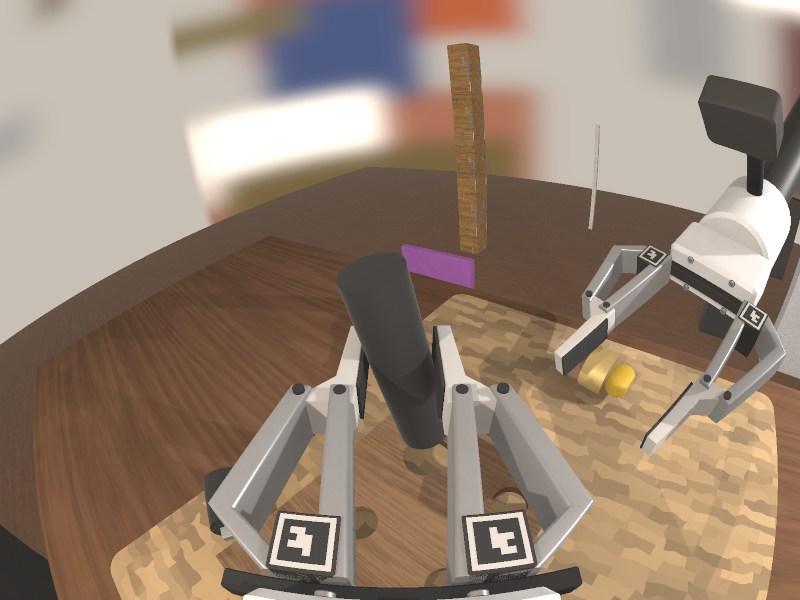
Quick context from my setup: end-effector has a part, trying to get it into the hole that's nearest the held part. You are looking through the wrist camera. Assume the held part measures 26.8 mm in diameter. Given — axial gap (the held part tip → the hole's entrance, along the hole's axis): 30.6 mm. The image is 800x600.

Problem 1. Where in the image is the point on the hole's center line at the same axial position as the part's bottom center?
(424, 425)
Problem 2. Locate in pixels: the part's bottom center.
(424, 428)
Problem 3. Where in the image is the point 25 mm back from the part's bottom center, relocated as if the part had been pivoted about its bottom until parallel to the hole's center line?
(421, 397)
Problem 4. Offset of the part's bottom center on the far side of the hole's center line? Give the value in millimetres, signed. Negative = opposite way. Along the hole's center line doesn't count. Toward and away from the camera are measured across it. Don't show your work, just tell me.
-2.3
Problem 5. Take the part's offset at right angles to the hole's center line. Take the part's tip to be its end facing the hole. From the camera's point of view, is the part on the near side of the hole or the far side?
The near side.
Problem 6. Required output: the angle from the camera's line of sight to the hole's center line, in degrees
33
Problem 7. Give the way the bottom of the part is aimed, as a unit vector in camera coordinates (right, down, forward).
[0.24, 0.80, 0.55]
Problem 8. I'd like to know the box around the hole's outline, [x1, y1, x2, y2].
[403, 436, 451, 475]
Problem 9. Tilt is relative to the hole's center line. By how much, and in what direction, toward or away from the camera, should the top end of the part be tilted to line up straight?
3° away from the camera
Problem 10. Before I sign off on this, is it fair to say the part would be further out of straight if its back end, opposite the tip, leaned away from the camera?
No
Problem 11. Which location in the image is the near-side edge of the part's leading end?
(426, 448)
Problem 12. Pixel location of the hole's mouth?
(427, 455)
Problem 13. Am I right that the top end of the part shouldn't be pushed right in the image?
No
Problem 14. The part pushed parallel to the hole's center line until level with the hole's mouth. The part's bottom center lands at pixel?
(427, 458)
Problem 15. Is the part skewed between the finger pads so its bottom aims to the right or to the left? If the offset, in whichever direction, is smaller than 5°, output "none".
Right
